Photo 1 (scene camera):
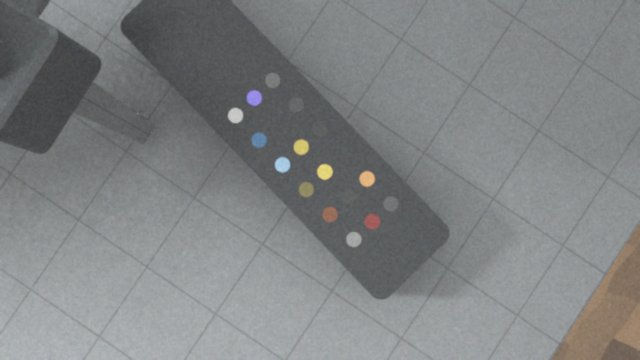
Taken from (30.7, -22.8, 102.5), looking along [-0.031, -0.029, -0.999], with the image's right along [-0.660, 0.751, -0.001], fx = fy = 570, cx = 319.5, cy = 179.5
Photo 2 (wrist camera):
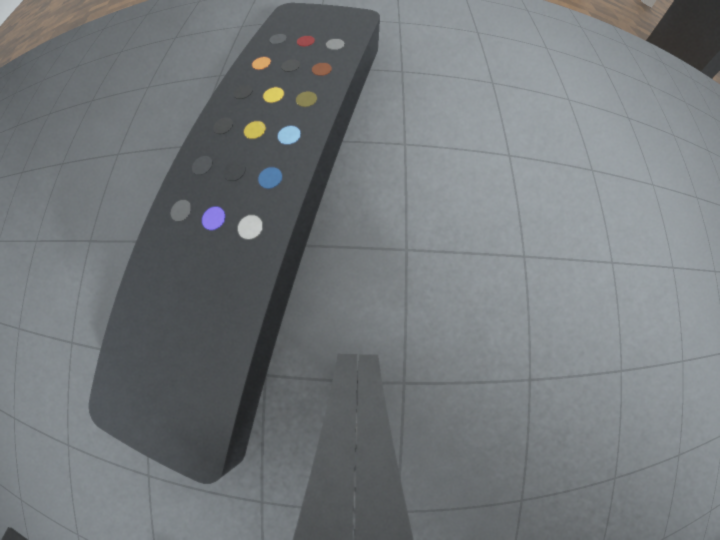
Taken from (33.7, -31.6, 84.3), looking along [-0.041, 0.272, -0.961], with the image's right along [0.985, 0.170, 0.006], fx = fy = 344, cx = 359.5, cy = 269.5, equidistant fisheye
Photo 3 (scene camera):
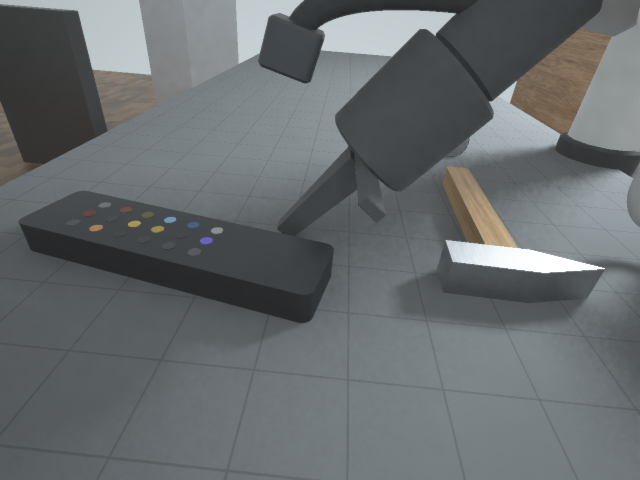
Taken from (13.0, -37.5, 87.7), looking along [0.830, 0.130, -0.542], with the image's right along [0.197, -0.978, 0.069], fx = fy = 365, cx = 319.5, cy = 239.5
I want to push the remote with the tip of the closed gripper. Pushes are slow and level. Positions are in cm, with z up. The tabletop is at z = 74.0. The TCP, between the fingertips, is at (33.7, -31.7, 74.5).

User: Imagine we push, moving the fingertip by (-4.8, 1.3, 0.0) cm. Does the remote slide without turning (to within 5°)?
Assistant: No

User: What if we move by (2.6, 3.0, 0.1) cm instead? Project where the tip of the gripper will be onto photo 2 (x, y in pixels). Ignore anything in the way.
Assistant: (460, 280)

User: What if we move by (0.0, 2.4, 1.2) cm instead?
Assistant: (373, 276)

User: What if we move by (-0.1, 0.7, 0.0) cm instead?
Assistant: (359, 343)

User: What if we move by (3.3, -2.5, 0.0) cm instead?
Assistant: (456, 466)
